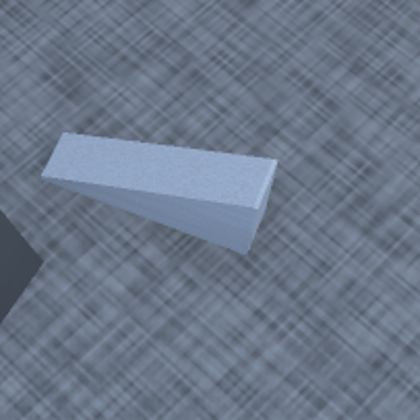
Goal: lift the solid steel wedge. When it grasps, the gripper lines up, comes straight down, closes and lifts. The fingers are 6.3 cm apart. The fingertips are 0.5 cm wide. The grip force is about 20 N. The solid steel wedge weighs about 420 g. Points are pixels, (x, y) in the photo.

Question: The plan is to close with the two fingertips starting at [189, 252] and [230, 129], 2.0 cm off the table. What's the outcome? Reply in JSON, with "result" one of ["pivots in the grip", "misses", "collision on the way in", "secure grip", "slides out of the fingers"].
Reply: {"result": "secure grip"}
